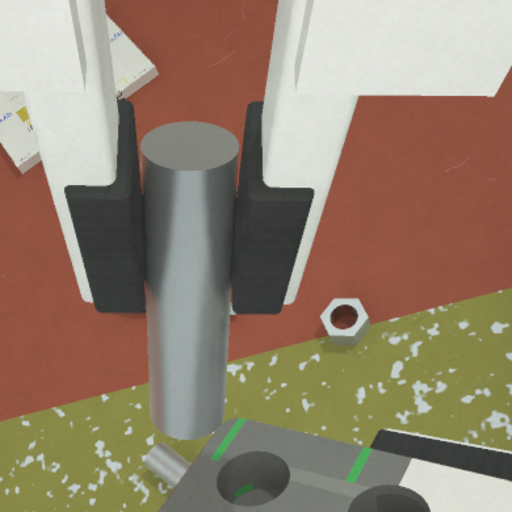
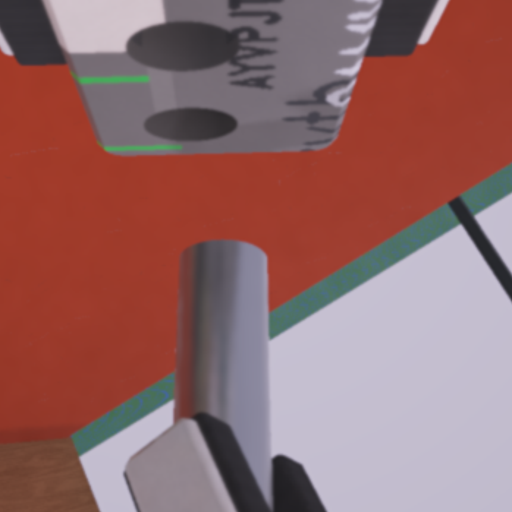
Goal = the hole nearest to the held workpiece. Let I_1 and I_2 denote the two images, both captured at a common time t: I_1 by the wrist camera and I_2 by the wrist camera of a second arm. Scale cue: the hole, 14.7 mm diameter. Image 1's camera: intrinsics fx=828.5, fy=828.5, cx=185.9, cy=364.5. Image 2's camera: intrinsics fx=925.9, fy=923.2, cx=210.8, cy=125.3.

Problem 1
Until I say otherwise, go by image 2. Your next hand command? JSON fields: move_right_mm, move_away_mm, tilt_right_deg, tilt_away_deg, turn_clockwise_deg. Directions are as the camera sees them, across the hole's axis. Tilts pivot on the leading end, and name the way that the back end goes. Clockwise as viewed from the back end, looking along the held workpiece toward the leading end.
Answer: {"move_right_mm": -4.6, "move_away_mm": -7.7, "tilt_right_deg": 2, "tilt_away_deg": 14, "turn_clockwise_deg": 0}

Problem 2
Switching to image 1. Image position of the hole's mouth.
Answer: (252, 477)

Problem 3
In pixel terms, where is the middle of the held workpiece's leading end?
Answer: (187, 411)

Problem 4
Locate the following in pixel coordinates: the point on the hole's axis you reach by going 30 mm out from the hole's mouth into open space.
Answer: (224, 361)

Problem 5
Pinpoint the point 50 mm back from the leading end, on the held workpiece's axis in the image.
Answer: (189, 172)

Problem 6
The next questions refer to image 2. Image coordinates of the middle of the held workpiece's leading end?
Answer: (222, 260)

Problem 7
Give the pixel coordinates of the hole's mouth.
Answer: (190, 125)

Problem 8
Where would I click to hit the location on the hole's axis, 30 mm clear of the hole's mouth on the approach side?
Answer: (193, 318)

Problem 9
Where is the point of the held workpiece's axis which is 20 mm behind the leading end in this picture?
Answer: (222, 385)

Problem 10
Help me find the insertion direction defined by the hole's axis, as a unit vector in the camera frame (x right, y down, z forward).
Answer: [-0.02, -0.93, 0.36]

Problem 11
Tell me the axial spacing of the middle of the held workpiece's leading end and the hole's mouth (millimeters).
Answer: 19.8 mm

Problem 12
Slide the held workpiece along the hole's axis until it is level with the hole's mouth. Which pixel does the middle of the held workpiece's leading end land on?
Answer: (219, 141)

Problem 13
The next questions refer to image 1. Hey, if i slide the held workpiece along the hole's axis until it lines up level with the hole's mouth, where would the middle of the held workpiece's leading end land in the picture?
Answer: (208, 484)

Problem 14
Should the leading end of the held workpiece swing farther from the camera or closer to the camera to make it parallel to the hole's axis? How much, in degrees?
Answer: Closer, 7.5°

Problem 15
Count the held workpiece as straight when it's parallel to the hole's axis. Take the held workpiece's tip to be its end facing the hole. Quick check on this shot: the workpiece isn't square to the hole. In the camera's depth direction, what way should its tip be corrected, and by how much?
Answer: Toward the camera, 7.5°

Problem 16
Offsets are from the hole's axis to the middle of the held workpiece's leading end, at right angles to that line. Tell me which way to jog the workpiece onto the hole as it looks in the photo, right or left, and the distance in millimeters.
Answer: Right, 8.8 millimeters

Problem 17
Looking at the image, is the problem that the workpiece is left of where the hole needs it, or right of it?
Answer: It's left of it.
